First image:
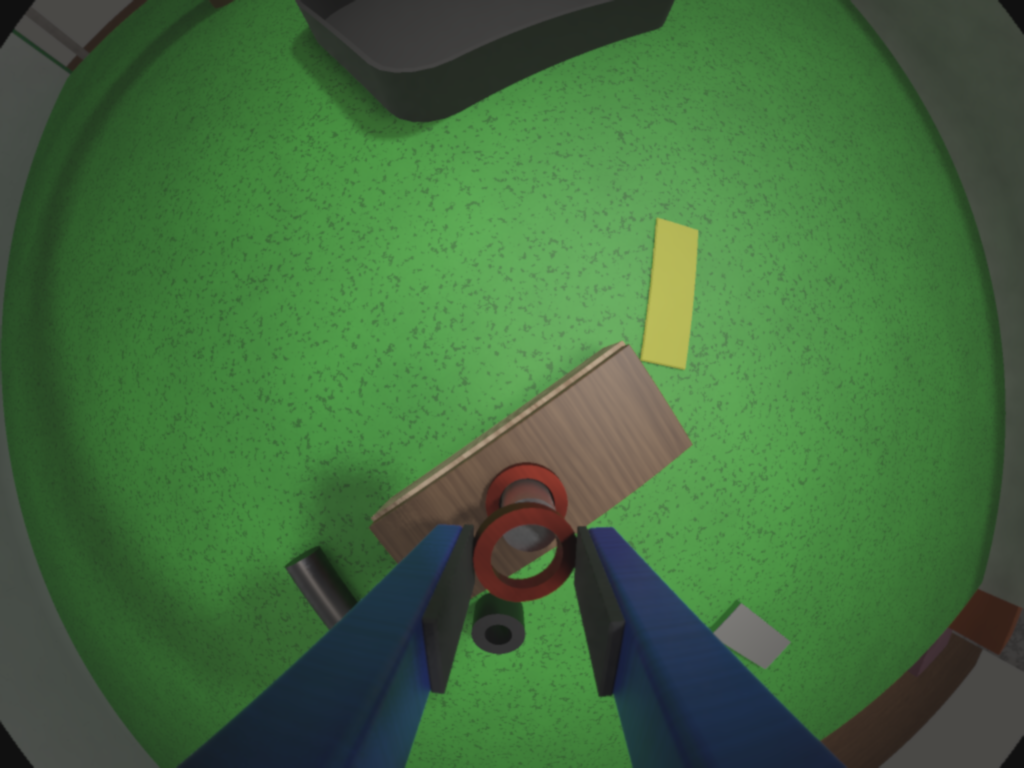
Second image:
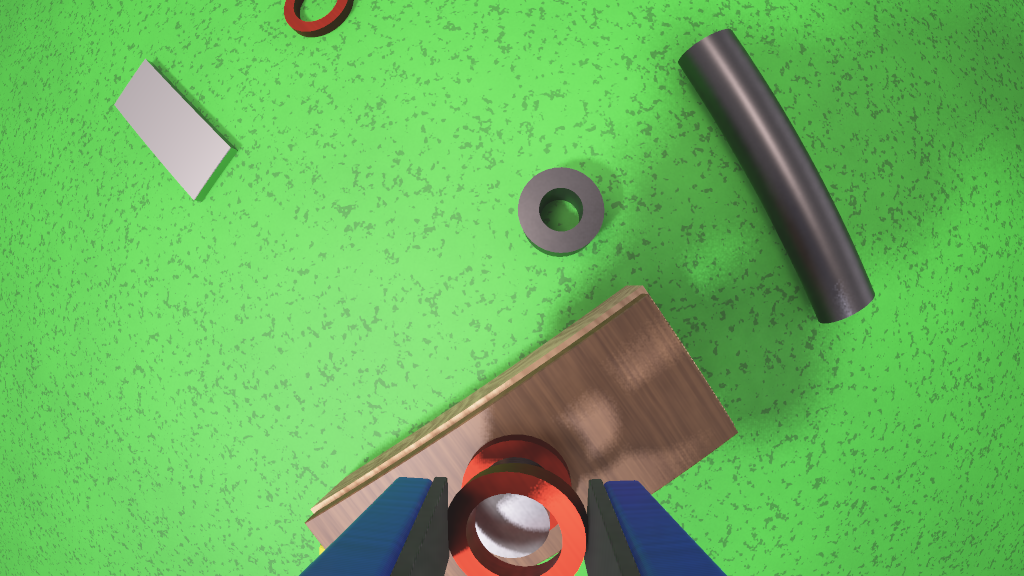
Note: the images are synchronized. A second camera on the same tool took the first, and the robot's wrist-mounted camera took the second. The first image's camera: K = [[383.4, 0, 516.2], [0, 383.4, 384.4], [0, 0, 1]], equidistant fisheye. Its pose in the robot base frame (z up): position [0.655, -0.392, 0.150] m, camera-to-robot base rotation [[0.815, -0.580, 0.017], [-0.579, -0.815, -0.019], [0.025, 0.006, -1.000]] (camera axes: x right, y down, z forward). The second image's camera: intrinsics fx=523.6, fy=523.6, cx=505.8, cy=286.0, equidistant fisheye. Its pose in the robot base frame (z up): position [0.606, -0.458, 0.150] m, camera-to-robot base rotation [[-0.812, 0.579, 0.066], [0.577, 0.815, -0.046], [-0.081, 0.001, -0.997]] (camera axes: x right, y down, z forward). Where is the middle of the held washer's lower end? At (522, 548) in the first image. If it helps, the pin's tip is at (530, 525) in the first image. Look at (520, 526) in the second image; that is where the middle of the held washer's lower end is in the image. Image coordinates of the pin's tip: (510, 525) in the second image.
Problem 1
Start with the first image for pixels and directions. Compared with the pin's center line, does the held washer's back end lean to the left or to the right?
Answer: Right

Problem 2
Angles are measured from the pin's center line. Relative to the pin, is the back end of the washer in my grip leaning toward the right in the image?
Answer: Yes

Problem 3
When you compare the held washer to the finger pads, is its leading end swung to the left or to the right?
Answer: Left

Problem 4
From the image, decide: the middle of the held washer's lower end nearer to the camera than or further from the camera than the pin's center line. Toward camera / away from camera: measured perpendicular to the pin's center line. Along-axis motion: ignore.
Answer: Further

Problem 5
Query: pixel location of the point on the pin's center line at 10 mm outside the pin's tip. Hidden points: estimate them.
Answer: (532, 541)

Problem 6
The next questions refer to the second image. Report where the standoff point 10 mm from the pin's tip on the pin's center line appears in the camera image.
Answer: (506, 549)

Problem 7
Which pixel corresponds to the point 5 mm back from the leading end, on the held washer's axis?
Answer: (513, 538)

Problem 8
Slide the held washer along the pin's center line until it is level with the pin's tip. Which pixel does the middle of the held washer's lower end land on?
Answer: (522, 510)

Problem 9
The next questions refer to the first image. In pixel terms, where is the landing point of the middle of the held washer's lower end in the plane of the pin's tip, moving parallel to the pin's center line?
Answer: (521, 537)
